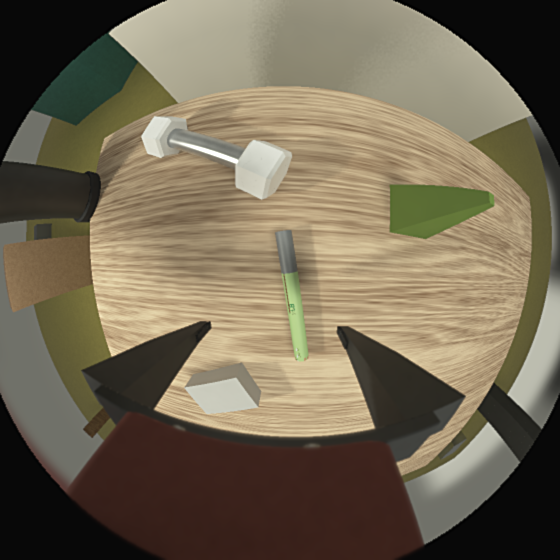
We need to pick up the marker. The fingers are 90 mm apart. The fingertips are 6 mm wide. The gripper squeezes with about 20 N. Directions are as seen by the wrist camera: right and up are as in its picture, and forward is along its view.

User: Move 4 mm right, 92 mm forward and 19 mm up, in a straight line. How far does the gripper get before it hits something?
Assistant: About 73 mm

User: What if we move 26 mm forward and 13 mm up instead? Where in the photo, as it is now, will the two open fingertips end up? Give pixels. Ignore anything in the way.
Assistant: (221, 302) and (328, 305)

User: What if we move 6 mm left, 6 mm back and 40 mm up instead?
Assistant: (198, 269) and (331, 271)
